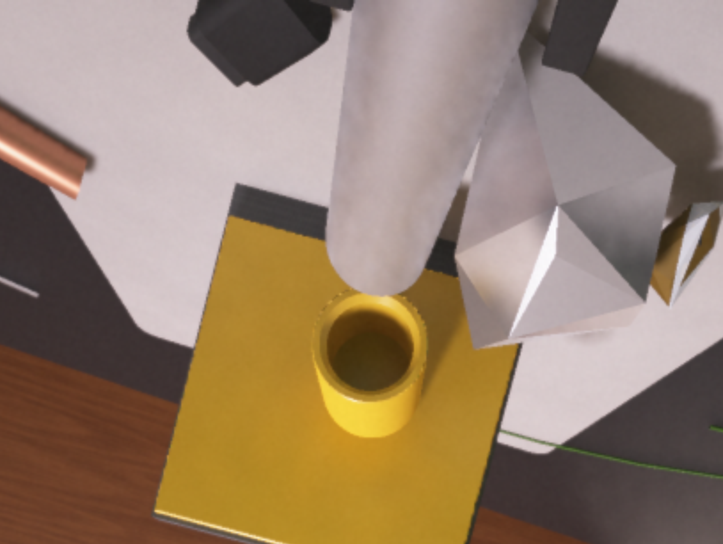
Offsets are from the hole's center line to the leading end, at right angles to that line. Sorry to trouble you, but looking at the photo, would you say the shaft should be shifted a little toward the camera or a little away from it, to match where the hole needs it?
toward
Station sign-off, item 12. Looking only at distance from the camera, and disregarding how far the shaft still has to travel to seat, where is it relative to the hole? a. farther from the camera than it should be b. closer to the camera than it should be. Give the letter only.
a
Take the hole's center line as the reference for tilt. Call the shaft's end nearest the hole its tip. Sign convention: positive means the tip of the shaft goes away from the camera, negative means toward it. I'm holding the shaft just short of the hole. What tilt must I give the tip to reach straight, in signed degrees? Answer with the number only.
-3
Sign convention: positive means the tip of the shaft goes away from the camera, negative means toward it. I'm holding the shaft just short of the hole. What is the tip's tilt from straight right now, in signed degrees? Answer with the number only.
3
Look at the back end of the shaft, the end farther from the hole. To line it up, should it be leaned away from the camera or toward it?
Away
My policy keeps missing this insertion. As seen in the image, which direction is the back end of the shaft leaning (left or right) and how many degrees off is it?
Right, 9 degrees
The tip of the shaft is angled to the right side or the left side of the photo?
It is angled to the left side.
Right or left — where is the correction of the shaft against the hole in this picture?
Left
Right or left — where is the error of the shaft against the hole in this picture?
Right
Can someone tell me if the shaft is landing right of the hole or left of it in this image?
It's landing right of it.
